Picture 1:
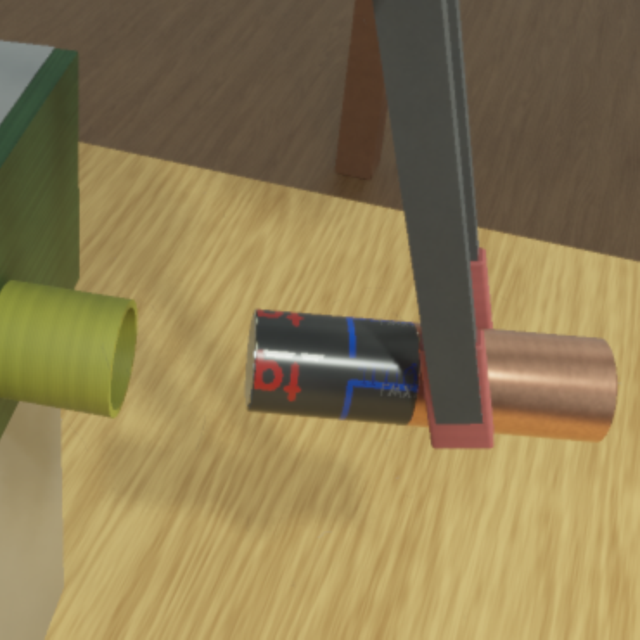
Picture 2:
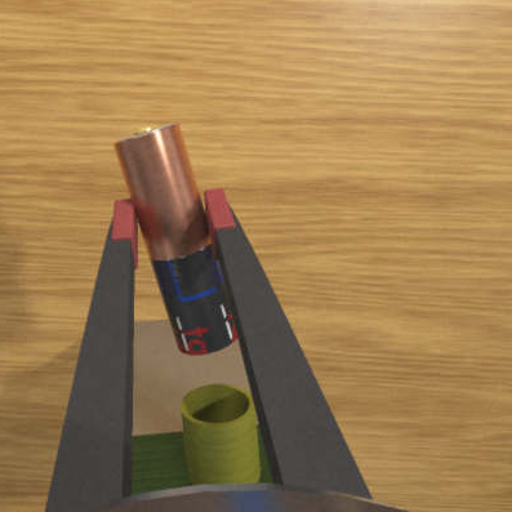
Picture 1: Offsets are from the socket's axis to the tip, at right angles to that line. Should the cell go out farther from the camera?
Yes

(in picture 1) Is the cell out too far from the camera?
No

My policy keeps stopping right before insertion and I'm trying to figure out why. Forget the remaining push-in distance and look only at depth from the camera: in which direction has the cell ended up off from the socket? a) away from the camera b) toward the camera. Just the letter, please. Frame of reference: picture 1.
b

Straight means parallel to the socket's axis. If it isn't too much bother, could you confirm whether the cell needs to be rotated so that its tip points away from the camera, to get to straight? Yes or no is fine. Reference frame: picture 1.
Yes

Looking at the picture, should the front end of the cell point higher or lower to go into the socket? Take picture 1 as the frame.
higher

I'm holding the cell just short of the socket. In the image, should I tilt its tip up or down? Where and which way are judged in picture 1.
Up

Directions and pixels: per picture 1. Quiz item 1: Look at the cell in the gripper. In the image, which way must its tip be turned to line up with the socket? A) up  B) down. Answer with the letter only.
A

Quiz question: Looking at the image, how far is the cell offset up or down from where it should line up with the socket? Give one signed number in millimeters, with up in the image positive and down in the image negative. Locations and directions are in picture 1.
+4 mm

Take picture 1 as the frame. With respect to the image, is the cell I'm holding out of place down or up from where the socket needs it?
up
